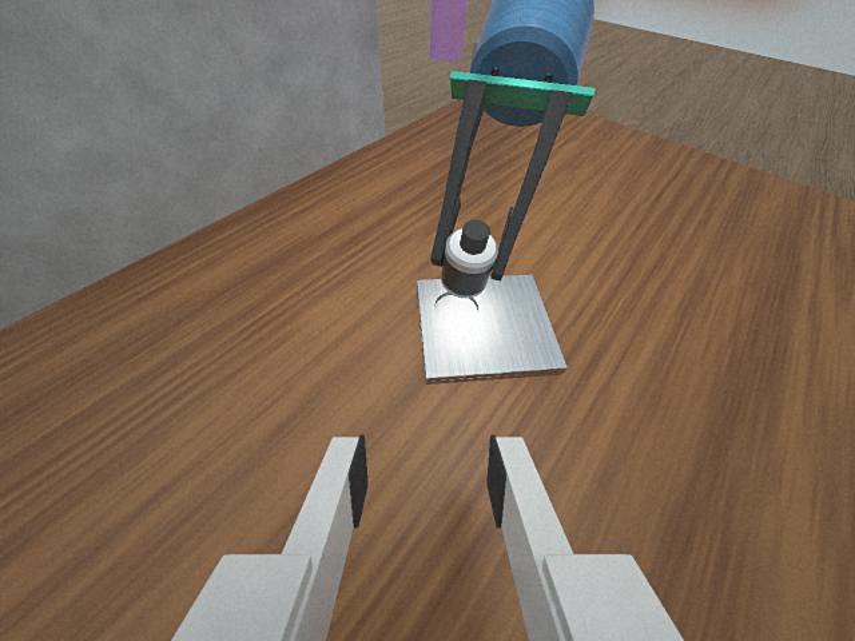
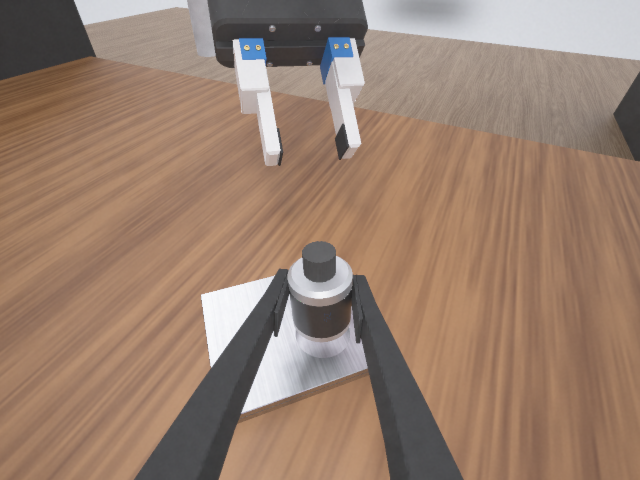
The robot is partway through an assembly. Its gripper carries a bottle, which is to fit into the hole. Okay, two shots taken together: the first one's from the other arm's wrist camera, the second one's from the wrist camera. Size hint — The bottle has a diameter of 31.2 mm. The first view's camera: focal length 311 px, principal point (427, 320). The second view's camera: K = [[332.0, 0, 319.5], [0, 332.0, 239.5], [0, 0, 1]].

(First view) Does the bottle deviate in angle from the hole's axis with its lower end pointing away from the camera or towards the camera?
Away
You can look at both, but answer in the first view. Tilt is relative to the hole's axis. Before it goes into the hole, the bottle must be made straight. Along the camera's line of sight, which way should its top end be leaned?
Away from the camera
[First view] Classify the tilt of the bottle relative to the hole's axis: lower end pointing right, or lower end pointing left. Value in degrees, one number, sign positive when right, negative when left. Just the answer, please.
-2.5
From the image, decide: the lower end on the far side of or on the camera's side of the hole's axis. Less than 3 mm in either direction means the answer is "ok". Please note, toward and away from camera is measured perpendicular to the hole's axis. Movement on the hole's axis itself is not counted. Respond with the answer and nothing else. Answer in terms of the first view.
Far side
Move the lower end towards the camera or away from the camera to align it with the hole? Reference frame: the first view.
Towards
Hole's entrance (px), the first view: (456, 307)
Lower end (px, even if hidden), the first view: (463, 281)
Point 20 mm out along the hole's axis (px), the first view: (459, 290)
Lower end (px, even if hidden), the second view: (322, 320)
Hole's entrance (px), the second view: (322, 332)
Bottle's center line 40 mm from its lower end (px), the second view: (319, 264)
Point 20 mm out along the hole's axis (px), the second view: (323, 312)
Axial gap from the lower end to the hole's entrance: 22.8 mm
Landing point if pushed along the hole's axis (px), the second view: (321, 342)
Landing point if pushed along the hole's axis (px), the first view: (459, 301)
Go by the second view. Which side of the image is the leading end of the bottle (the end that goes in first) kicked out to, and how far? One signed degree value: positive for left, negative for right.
-3.1°
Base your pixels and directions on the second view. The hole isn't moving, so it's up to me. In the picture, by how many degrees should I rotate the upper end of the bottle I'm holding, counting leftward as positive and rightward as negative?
-3.1°
